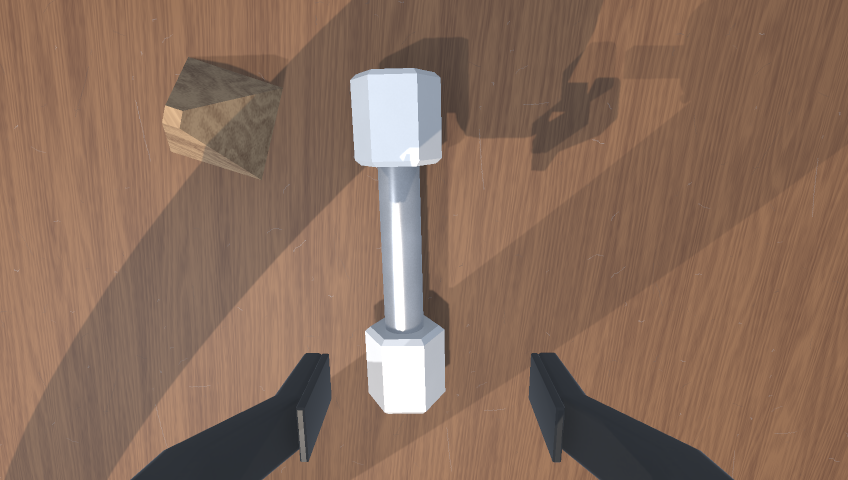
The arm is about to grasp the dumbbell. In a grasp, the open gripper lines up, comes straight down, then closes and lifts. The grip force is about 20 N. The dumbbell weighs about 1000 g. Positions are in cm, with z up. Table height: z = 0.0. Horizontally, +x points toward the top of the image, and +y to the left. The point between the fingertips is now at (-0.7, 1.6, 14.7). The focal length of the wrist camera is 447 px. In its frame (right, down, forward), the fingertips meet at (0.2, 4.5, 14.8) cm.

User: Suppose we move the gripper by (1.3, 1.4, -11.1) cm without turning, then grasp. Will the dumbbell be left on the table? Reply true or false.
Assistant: true
